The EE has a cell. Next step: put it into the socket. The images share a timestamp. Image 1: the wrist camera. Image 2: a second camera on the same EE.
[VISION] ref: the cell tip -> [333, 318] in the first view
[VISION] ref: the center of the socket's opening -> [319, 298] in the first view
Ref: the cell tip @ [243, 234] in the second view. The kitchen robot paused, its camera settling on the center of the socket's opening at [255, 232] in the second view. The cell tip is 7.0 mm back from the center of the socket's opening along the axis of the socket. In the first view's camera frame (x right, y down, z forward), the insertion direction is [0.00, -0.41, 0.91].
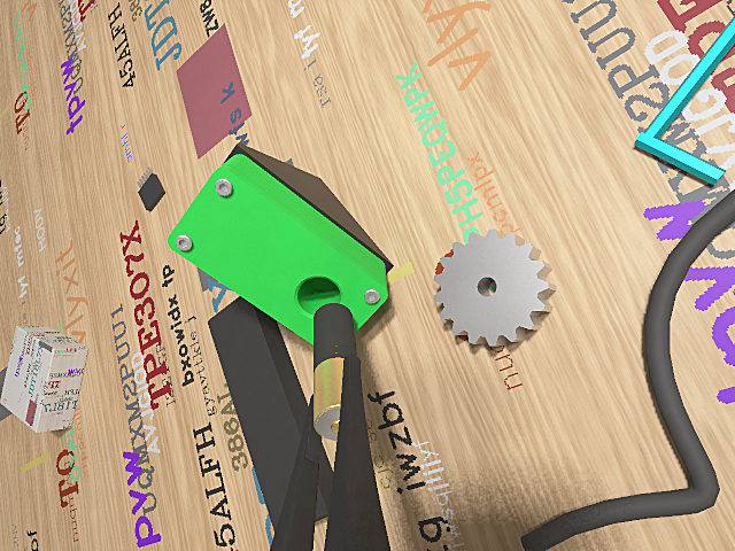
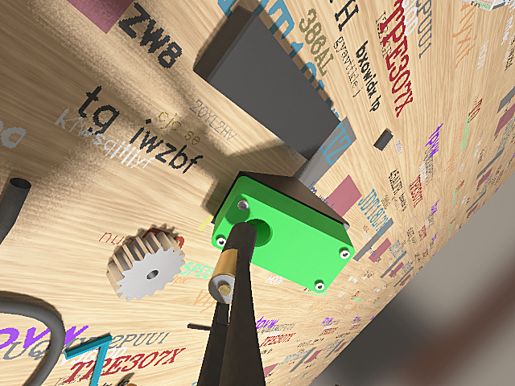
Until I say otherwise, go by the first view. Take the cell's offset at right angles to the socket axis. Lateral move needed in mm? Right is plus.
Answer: -6.3 mm

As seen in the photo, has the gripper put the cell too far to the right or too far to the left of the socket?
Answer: It has put it too far to the right.

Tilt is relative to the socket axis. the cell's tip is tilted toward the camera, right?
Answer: yes

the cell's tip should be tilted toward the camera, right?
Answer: no

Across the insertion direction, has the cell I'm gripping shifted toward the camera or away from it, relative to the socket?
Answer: It has shifted away from the camera.

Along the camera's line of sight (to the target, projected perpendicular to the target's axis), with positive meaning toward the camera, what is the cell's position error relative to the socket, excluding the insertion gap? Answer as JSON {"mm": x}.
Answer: {"mm": -3.6}

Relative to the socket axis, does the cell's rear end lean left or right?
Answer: right

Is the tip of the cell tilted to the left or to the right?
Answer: The tip is tilted to the left.
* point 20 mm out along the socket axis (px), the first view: [313, 325]
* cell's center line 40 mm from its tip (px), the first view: [338, 398]
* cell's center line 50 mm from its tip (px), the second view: [225, 289]
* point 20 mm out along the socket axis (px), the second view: [255, 253]
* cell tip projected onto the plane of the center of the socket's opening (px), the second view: [244, 227]
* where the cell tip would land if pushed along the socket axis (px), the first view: [334, 309]
